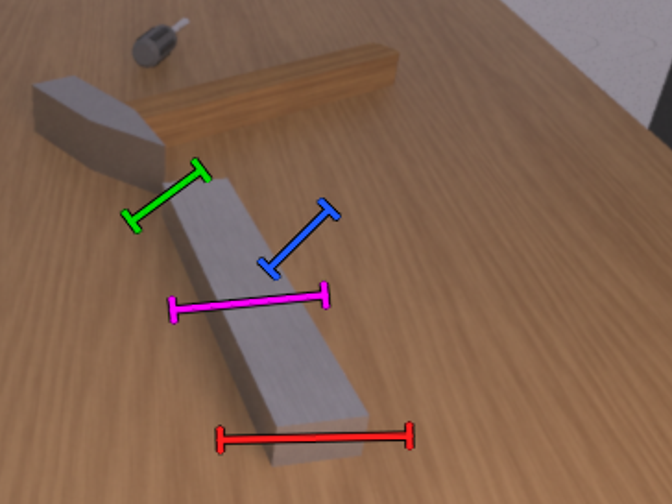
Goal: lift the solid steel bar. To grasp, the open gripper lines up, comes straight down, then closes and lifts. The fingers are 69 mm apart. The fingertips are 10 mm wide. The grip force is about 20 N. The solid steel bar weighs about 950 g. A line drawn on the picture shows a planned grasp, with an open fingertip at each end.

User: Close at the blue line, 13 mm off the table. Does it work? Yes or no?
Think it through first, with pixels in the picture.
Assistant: Open fingertips: [268, 269] and [329, 209]
Way in: a finger hits the solid steel bar at [260, 258].
Answer: No
